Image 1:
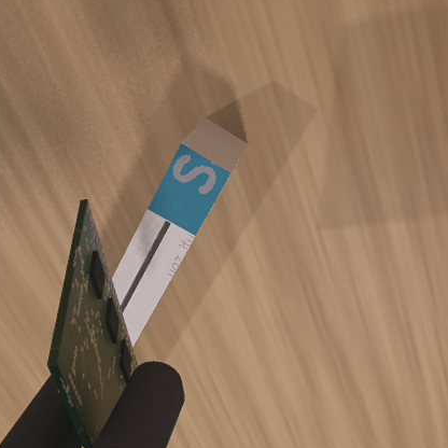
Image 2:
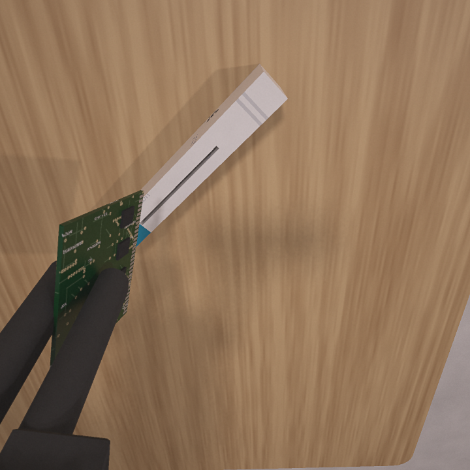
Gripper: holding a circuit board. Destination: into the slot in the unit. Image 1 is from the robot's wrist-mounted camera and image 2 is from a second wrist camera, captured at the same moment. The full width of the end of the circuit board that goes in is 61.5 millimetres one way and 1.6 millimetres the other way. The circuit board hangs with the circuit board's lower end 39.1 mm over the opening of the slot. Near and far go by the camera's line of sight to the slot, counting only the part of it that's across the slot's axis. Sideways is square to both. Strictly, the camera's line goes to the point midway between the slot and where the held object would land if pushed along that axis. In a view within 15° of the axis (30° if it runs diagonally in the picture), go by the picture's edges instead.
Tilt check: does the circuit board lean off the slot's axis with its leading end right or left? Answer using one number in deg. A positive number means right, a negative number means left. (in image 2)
15.4

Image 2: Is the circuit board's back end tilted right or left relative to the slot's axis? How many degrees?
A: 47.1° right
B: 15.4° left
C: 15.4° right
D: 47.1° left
B

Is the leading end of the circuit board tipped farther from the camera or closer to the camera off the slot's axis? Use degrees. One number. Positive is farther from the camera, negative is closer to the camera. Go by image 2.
7.2

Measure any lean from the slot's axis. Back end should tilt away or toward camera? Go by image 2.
away

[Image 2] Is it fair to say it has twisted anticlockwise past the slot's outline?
Yes

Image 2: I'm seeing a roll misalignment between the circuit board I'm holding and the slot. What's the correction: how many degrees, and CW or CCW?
33.4° CW

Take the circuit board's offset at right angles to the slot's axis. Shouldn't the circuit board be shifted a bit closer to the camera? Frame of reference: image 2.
Yes

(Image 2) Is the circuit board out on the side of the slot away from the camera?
Yes
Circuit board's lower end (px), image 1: x=115, y=300
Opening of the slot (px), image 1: x=129, y=293
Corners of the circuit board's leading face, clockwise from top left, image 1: x=81, y=203, x=88, y=202, x=142, y=377, x=136, y=378
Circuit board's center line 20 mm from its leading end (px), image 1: x=110, y=352
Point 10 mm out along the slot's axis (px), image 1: x=119, y=308
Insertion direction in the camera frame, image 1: [0.00, -0.51, 0.86]
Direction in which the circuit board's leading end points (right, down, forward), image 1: [-0.23, -0.64, 0.74]
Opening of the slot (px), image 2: x=177, y=187
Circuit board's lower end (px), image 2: x=133, y=254
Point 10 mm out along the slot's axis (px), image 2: x=174, y=195
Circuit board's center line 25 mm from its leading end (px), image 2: x=105, y=276
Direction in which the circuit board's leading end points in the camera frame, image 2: [0.19, -0.30, 0.94]
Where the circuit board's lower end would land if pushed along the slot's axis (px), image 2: x=150, y=215
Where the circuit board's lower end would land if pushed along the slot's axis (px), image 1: x=157, y=241
